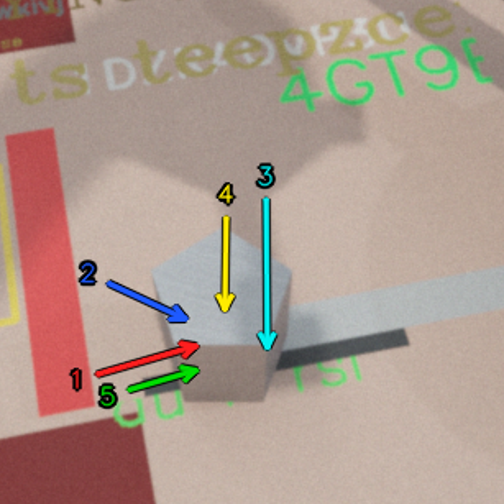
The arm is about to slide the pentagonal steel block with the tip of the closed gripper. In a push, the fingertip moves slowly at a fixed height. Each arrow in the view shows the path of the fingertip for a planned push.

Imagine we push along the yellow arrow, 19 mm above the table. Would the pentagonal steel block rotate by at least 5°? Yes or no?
No
